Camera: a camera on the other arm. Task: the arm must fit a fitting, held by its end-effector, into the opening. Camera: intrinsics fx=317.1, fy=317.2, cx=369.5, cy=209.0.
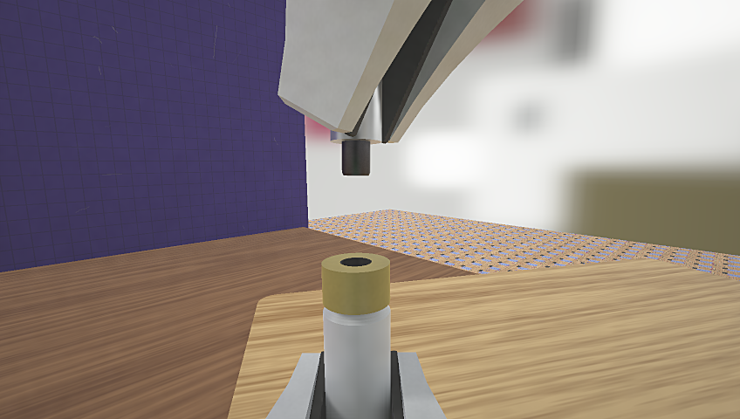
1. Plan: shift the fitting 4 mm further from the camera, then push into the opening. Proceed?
Not yet. That move goes the wrong way. Shift the fitting 4 mm nearer to the camera. Then slide it straight in.

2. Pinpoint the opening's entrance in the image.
(355, 261)

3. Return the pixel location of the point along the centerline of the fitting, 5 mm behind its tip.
(356, 148)

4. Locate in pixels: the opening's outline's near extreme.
(355, 266)

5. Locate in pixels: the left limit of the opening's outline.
(340, 262)

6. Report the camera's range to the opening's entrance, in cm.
5.7 cm

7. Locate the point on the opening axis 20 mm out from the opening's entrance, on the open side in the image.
(354, 147)

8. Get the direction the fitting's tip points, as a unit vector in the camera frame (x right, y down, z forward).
[-0.01, 1.00, 0.09]

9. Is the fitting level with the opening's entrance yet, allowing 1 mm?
No

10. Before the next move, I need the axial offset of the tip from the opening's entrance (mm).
15 mm

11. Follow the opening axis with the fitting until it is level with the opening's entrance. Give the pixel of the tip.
(357, 256)
